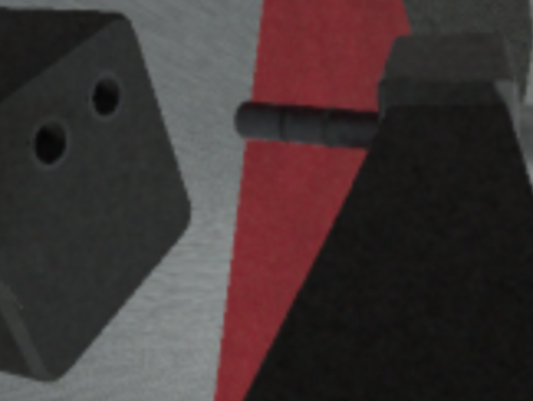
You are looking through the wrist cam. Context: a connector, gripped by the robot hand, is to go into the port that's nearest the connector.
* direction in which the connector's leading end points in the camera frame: [-0.93, -0.06, 0.37]
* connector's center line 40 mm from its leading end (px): (472, 139)
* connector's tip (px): (240, 119)
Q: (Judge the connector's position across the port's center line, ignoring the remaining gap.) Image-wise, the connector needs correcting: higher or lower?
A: Higher
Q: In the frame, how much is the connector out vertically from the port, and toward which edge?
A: 2 mm, toward the bottom edge
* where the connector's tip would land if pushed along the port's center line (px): (110, 107)
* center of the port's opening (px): (106, 96)
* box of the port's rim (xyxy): [92, 77, 119, 116]
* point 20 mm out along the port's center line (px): (201, 104)
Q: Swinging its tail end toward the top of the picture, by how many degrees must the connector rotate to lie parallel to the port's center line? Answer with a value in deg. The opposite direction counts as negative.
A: 0
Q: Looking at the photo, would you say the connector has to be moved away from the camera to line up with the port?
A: No
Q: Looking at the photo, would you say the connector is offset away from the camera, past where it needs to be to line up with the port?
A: Yes
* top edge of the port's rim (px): (108, 77)
